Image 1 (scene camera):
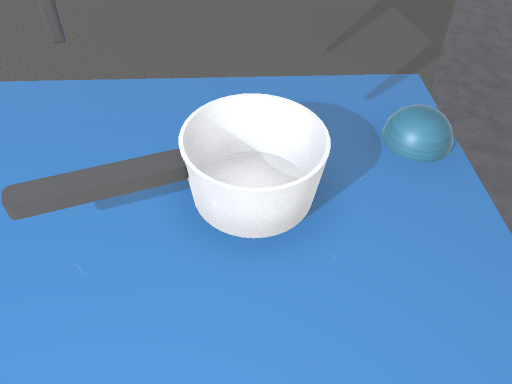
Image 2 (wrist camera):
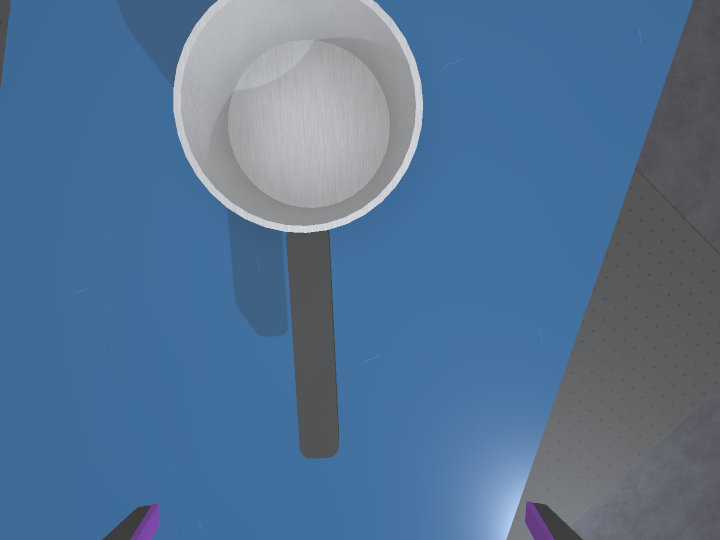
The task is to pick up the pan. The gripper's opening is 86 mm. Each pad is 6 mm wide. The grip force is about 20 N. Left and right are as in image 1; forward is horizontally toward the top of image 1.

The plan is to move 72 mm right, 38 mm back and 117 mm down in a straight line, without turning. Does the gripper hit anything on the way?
No.
